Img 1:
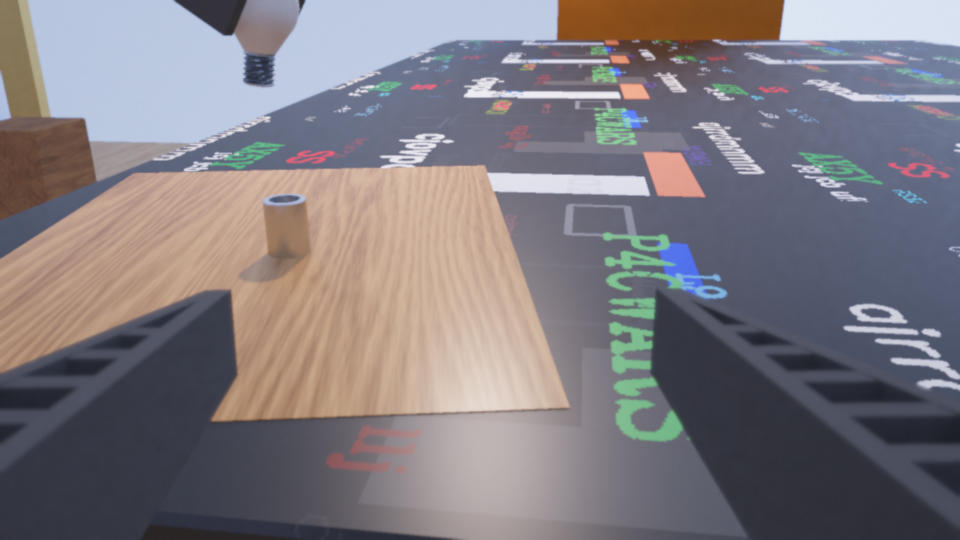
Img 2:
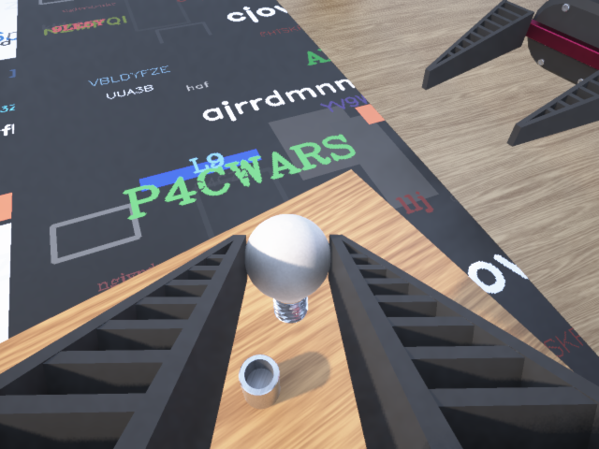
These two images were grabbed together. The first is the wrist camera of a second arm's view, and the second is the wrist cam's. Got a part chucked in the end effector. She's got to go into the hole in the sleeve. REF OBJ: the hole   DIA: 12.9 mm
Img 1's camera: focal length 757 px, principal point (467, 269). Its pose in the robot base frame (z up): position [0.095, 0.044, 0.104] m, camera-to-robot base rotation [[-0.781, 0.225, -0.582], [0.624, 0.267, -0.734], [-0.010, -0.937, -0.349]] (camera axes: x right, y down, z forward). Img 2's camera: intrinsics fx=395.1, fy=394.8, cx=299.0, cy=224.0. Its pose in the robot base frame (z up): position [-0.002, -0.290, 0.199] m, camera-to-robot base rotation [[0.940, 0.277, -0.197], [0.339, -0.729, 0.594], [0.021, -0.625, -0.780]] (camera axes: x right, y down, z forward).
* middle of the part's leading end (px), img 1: (258, 84)
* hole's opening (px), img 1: (284, 199)
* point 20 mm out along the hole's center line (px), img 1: (279, 151)
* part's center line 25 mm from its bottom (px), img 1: (261, 14)
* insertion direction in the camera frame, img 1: [0.01, 0.94, 0.35]
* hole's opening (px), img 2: (259, 373)
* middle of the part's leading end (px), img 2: (291, 310)
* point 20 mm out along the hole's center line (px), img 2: (256, 357)
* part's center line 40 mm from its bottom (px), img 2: (286, 227)
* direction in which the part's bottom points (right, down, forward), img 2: [0.02, 0.74, 0.67]
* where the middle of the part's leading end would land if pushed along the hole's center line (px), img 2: (290, 359)
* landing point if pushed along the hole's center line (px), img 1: (271, 209)
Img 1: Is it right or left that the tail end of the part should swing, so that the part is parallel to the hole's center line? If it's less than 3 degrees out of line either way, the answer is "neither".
left
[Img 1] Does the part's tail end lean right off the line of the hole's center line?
yes
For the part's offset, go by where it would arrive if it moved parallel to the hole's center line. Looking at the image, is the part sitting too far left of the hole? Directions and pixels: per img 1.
Yes
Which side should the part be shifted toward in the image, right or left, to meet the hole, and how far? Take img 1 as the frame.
Right, 5 mm
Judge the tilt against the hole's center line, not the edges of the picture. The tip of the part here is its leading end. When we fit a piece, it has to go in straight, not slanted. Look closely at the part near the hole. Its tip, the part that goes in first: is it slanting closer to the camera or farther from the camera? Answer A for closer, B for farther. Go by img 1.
B
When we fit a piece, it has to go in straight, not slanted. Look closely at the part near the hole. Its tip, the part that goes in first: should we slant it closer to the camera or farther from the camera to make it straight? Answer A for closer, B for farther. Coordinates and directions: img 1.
A
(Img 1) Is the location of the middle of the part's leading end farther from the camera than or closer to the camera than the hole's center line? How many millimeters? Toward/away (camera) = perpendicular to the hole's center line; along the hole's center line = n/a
closer, 14 mm
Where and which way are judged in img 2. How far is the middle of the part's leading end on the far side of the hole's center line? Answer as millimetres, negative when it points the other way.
5
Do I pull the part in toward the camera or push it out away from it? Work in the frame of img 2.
Pull it in toward the camera, 5 mm.
